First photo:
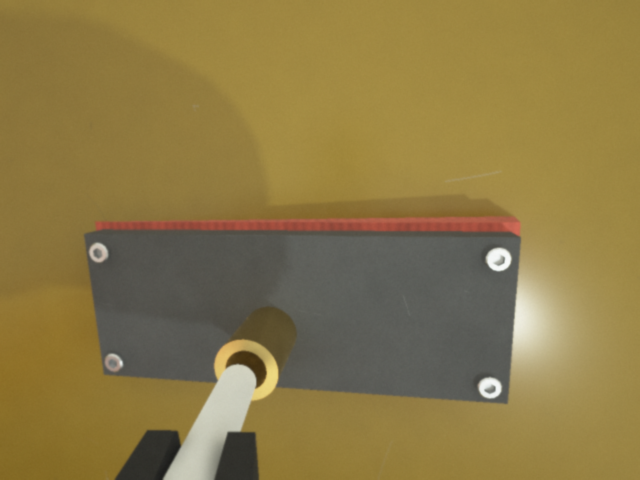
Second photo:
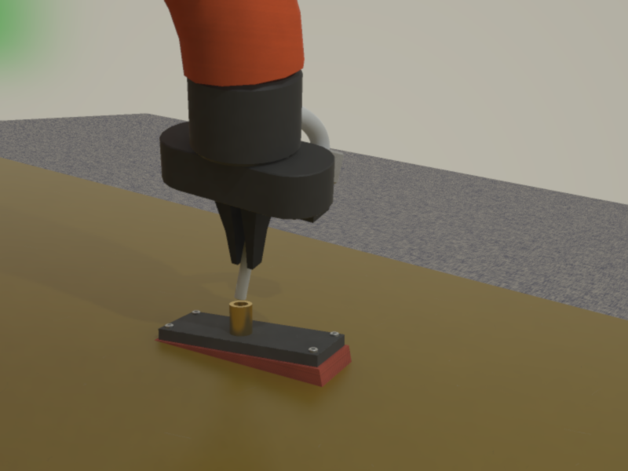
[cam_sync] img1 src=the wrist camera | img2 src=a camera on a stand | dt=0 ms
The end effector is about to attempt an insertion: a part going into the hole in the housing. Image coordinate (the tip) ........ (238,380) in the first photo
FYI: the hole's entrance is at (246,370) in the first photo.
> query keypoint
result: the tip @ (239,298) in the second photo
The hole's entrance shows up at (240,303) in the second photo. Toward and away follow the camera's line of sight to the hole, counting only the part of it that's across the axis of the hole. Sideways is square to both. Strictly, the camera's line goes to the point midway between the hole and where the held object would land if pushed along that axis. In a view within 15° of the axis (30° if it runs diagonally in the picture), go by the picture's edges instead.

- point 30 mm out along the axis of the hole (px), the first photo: (184,467)
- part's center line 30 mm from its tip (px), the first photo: (197,472)
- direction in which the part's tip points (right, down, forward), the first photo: [0.00, -0.09, 1.00]
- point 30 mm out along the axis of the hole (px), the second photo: (240,261)
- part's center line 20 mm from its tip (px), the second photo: (245,271)
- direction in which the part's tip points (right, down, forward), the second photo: [-0.19, 0.96, 0.18]
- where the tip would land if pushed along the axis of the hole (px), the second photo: (239,303)
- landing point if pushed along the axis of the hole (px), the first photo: (244,372)
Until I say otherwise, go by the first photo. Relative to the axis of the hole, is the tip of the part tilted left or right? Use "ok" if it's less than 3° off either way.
left
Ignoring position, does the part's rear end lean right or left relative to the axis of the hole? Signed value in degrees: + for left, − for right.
-4.4
